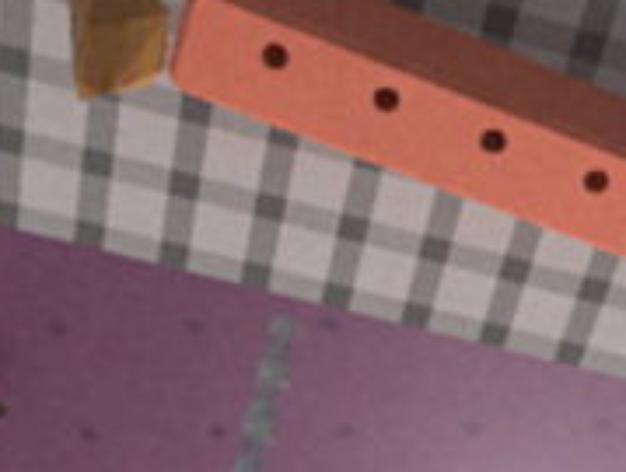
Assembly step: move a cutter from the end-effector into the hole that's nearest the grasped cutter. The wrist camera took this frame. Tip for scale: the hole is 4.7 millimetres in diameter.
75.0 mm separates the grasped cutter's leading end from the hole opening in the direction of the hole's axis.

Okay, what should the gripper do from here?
Shift the cutter 6.2 mm right. Then slide it straight in.
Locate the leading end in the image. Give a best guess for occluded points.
(289, 323)
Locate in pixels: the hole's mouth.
(386, 99)
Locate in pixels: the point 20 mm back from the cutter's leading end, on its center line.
(265, 411)
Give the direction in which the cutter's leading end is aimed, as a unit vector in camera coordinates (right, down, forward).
[0.00, -0.63, 0.78]
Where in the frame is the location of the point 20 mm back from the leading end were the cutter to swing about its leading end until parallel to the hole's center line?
(265, 411)
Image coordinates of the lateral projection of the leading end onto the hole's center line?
(332, 337)
